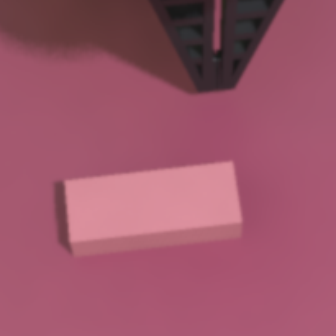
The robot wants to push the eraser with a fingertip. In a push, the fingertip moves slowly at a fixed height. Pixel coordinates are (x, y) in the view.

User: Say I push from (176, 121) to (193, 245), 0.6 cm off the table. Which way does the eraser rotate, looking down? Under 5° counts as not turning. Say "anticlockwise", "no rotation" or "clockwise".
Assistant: clockwise
